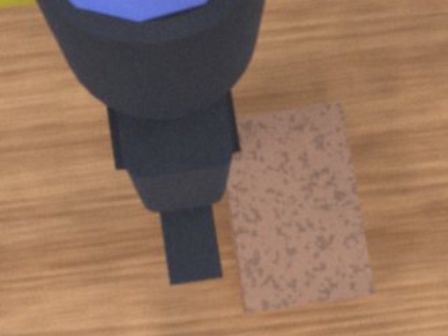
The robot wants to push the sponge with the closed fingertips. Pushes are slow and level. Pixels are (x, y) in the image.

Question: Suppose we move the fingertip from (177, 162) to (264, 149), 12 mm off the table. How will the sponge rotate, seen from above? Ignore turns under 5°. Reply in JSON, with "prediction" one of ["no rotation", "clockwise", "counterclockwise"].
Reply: {"prediction": "clockwise"}
